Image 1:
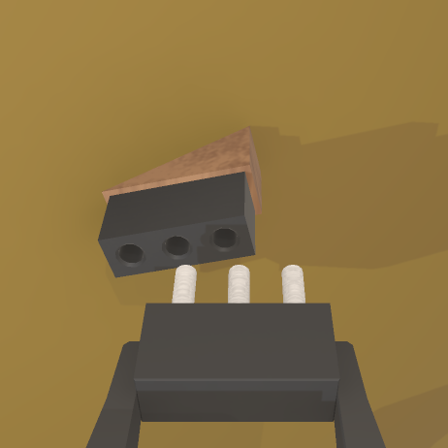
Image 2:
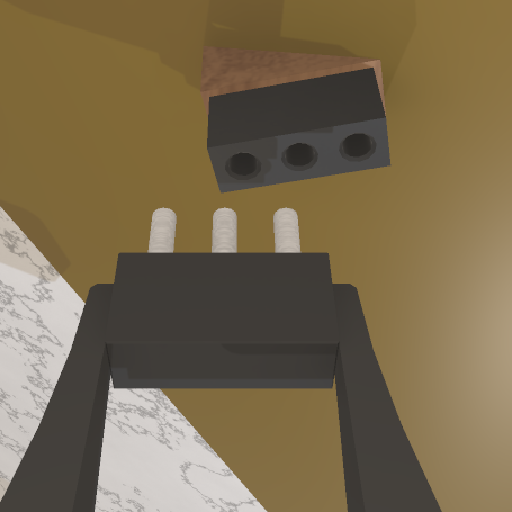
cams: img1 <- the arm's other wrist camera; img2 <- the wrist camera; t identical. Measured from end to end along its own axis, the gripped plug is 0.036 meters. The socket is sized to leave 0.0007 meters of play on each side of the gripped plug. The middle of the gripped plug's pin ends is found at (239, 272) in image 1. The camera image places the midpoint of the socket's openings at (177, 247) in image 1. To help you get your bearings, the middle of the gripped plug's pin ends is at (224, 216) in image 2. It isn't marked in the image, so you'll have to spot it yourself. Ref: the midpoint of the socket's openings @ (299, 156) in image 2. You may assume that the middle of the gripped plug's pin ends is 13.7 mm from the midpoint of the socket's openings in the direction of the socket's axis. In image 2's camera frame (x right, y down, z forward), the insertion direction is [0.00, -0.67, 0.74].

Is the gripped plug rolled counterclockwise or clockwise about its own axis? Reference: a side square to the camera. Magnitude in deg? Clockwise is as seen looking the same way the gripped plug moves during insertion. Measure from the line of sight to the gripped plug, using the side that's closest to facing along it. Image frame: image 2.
Counterclockwise, 1.2°
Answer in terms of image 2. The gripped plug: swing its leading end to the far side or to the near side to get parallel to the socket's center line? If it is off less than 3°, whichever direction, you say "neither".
neither
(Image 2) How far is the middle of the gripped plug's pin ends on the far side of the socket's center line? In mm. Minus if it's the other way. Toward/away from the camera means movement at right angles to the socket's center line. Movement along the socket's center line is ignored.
3.3
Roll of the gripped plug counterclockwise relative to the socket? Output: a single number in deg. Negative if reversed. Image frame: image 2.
-12.1
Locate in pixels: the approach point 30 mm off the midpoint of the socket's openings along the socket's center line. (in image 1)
(165, 338)
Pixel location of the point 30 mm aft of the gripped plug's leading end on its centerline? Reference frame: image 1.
(237, 377)
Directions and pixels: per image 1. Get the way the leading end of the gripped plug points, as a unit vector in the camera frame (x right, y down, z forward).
[0.00, -0.67, 0.74]
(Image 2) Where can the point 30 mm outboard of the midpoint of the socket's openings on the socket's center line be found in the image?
(310, 261)
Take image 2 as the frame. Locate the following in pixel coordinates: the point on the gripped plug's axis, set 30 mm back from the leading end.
(223, 338)
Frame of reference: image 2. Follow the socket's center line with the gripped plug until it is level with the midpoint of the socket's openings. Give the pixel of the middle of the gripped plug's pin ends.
(225, 172)
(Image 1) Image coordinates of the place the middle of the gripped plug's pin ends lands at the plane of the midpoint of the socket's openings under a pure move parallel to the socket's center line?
(239, 234)
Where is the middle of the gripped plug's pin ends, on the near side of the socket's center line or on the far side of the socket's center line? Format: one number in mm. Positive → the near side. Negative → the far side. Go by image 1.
5.7
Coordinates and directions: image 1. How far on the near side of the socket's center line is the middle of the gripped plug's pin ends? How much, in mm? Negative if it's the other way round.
5.7
